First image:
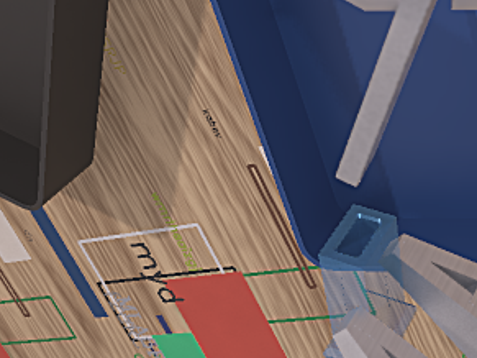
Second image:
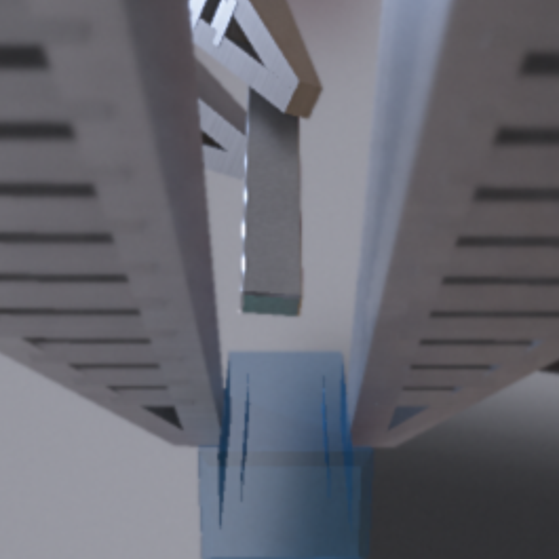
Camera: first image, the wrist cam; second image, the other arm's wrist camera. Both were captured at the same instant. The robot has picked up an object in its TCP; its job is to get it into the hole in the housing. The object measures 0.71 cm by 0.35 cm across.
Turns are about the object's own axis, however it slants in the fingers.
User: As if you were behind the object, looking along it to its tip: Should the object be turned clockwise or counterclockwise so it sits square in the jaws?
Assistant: counterclockwise
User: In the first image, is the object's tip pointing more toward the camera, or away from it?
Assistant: away
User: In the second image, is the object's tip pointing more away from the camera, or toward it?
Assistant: toward
